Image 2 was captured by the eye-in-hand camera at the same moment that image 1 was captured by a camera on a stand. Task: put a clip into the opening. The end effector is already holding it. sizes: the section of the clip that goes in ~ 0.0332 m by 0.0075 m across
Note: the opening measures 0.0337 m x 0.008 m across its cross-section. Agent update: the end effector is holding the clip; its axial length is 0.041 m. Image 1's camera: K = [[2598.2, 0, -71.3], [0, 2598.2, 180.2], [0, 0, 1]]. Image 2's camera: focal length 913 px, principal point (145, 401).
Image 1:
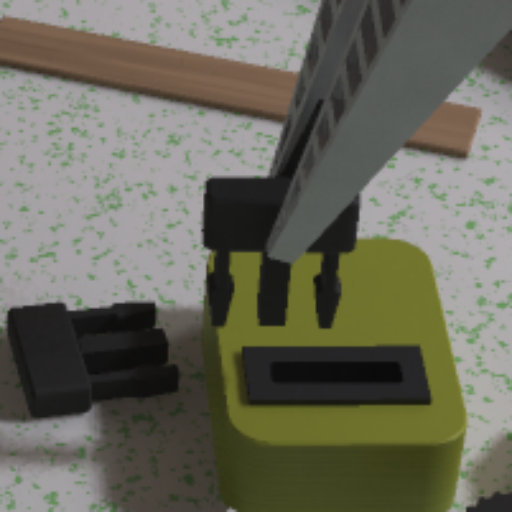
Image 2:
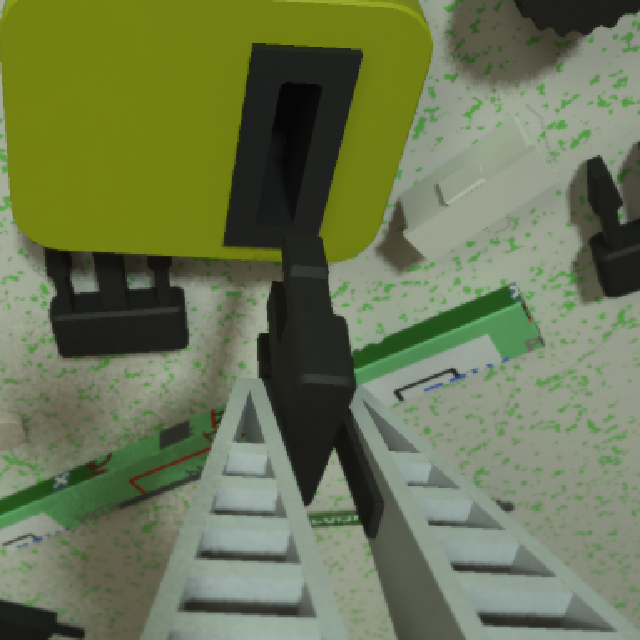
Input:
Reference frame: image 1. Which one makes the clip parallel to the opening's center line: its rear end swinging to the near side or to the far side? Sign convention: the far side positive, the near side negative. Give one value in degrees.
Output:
-1
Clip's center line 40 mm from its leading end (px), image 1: (282, 191)

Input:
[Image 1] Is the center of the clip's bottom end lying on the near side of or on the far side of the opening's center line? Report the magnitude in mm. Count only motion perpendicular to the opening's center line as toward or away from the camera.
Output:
Near side, 5 mm
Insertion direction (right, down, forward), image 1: [0.01, 0.79, 0.62]
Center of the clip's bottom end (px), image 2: (287, 292)
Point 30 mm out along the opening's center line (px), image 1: (346, 282)
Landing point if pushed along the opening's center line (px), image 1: (265, 376)
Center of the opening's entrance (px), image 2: (287, 159)
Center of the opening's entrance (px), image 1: (336, 372)
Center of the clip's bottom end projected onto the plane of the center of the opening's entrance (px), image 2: (280, 231)
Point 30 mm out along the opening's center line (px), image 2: (300, 255)
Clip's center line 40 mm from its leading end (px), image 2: (303, 447)

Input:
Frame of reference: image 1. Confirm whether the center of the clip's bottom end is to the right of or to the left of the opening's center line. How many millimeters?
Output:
Left, 18 mm

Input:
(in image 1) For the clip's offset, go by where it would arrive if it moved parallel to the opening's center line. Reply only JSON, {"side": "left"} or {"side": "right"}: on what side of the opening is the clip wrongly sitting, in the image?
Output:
{"side": "left"}
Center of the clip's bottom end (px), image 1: (270, 317)

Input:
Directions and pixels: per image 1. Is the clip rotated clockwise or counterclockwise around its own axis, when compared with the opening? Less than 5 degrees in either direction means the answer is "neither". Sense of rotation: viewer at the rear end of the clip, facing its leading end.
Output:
neither
